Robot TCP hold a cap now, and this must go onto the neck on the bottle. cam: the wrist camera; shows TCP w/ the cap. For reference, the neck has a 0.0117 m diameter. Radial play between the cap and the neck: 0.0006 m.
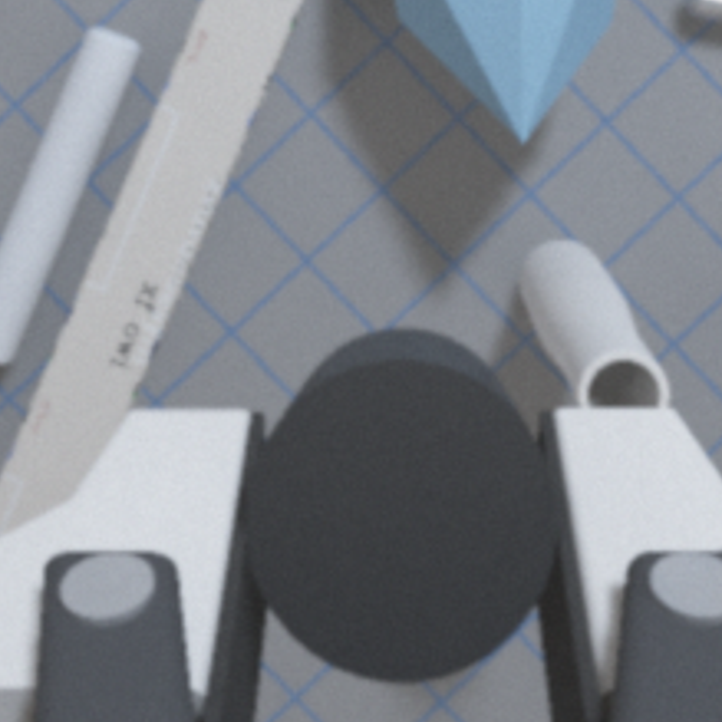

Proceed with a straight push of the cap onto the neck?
No. Swing the cap's rear end 9 degrees down in the image, pivoting on its leading end. Move the cap 29 mm right and 19 mm down in the image. Then guide it straight on.

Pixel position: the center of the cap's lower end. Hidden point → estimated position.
(403, 445)

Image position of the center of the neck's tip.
(623, 395)

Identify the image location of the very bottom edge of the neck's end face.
(623, 440)

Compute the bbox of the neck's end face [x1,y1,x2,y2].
[578, 351, 668, 440]

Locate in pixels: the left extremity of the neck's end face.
(578, 395)

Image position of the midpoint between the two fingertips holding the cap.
(401, 496)

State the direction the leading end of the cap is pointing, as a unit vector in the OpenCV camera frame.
[0.01, 0.14, 0.99]

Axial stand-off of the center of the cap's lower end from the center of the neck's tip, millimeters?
83 mm

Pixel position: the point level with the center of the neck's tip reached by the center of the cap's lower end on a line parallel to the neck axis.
(402, 246)

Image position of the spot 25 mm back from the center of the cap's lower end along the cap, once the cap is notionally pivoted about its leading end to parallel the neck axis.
(403, 584)
